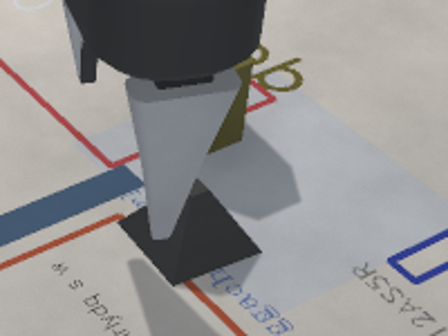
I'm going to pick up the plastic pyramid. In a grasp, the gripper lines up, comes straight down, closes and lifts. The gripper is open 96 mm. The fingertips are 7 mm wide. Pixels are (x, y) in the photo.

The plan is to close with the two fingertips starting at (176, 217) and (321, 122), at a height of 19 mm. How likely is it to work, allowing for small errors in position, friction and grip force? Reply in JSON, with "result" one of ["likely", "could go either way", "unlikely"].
{"result": "could go either way"}
